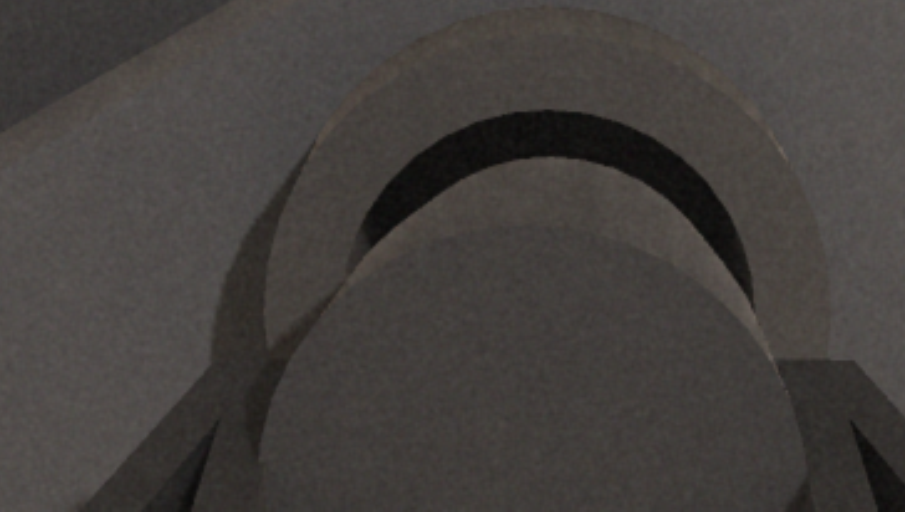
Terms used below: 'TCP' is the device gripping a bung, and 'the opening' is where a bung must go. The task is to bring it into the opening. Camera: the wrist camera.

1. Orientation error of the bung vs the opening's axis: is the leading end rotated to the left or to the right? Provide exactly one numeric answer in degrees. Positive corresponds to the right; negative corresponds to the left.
3
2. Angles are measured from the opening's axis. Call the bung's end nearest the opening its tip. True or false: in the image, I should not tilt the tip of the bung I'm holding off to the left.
False
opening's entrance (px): (547, 312)
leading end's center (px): (551, 331)
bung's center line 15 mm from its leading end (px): (539, 430)
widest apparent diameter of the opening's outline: 413 px
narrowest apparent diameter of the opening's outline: 398 px
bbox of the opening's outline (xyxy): [342, 111, 752, 509]
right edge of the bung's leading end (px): (730, 330)
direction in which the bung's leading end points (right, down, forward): [0.05, -0.12, 0.99]
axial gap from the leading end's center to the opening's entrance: 3.5 mm
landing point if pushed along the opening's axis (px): (551, 312)
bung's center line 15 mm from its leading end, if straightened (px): (554, 429)
